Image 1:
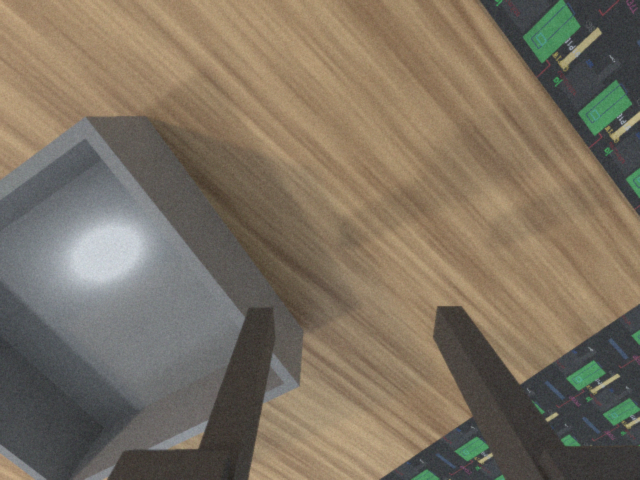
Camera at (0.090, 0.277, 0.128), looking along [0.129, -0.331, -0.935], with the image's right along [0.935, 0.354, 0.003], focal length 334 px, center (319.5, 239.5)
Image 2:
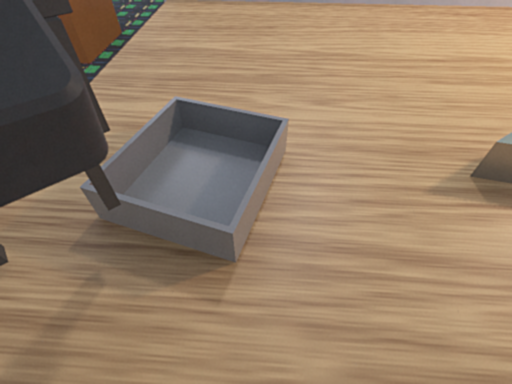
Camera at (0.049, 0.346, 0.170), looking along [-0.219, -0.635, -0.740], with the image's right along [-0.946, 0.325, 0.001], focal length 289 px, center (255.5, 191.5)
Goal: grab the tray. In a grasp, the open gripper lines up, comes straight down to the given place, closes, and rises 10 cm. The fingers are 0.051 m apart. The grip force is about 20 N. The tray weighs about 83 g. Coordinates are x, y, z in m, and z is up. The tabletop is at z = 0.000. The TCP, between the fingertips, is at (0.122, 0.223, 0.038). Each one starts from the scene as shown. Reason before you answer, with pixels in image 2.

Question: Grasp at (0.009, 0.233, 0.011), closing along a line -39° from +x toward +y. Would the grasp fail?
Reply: Open fingertips: (223, 209) and (293, 229)
Their height above the table: 0.011 m
Way in: clear.
The fingers overlap it by 0.023 m from their tips.
Width at the pads: 0.004 m
Once gripped, the pads press on it head-on.
Weight: about 83 g
Center of mass: (201, 170), 0.059 m horizontally from the middle of where it's gripped
The pads can hold that.
Answer: No.

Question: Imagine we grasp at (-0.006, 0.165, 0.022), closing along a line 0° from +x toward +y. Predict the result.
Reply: Open fingertips: (217, 149) and (277, 136)
Their height above the table: 0.022 m
Way in: a finger hits the tray at (284, 128).
Answer: A finger hits the tray on the way in.

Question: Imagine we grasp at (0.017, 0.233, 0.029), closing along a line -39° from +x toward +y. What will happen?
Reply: Open fingertips: (210, 194) and (286, 215)
Their height above the table: 0.029 m
Way in: clear.
The fingers overlap it by 0.004 m from their tips.
Width at the pads: 0.003 m
Once gripped, the pads press on it head-on.
Weight: about 83 g
Center of mass: (201, 170), 0.062 m horizontally from the middle of where it's gripped
The pads can hold that.
Answer: It's held firmly, and lifts cleanly.
